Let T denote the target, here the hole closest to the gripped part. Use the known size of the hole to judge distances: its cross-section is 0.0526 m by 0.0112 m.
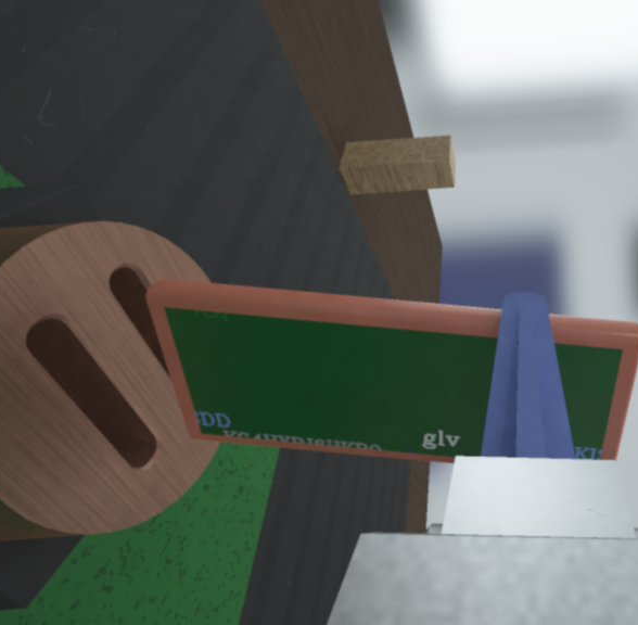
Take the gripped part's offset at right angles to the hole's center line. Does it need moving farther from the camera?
No.
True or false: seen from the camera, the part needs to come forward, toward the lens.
True
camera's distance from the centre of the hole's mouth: 17.2 cm
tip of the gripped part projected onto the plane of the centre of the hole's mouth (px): [110, 368]
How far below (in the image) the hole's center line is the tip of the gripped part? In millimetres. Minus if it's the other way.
-8.5
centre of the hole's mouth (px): [104, 399]
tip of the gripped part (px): [179, 364]
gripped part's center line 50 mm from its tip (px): [352, 380]
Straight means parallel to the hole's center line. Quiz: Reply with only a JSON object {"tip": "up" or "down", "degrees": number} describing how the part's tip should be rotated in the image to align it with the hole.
{"tip": "down", "degrees": 9}
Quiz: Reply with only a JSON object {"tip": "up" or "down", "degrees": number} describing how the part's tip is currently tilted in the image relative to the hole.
{"tip": "up", "degrees": 9}
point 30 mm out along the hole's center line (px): [211, 391]
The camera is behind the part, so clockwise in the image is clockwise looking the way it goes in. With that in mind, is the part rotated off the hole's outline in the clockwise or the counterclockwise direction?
It's rotated off in the clockwise direction.
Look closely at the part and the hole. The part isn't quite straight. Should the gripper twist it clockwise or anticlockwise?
anticlockwise
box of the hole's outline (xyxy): [21, 310, 164, 474]
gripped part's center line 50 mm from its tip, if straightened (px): [353, 351]
